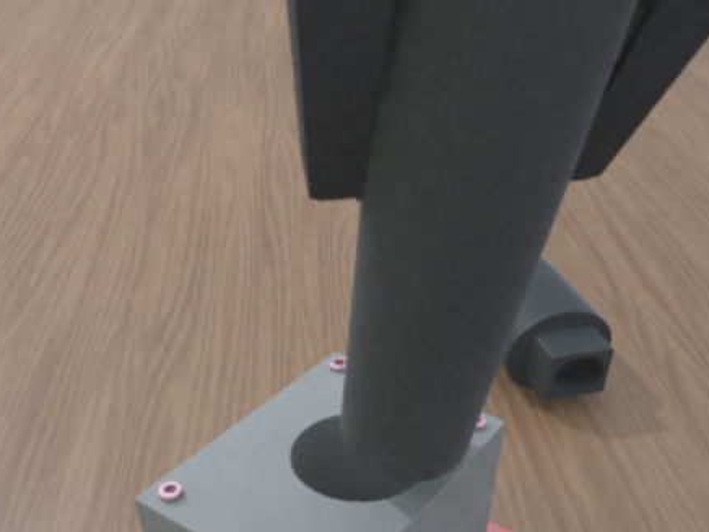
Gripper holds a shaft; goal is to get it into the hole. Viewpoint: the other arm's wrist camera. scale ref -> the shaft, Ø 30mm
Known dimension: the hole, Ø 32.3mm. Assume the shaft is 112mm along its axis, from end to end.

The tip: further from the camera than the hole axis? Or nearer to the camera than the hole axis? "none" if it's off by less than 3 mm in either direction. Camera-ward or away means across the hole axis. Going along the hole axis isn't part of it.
none

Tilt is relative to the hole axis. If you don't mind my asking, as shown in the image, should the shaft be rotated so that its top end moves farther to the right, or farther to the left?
Its top end should move 4° farther to the left.

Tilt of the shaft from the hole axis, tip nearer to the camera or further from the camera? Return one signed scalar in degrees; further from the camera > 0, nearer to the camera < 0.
20

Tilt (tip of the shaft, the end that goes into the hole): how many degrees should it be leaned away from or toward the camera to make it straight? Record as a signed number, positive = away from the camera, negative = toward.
-20°

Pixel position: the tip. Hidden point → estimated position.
(405, 428)

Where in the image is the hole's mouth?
(359, 454)

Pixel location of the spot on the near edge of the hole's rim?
(355, 502)

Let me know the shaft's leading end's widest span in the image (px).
113 px

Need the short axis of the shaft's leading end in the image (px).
96 px

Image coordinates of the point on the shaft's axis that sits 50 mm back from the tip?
(440, 279)

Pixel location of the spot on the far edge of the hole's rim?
(362, 413)

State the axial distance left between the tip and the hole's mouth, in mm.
7.4 mm

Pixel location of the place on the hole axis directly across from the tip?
(359, 430)

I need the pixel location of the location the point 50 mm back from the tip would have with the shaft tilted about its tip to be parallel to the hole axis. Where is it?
(419, 217)
